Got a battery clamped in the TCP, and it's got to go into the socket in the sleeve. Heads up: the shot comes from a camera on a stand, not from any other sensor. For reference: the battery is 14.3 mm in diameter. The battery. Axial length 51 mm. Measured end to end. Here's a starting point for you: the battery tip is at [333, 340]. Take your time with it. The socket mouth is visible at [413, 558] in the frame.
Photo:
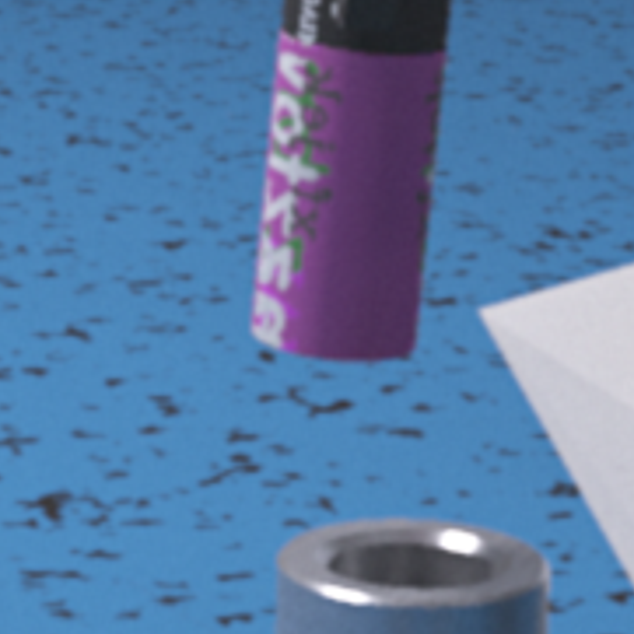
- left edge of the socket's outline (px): [326, 555]
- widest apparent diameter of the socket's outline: 173 px
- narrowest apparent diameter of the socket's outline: 53 px
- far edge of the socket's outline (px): [412, 532]
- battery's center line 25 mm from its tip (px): [362, 55]
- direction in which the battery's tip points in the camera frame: [-0.09, 0.99, 0.13]
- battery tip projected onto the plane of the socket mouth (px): [328, 559]

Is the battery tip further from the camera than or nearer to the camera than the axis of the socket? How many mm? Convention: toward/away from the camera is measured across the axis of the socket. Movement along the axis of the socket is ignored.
nearer, 1.1 mm

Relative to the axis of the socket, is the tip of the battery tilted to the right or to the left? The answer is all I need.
left

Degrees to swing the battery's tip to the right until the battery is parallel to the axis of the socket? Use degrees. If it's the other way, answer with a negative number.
4
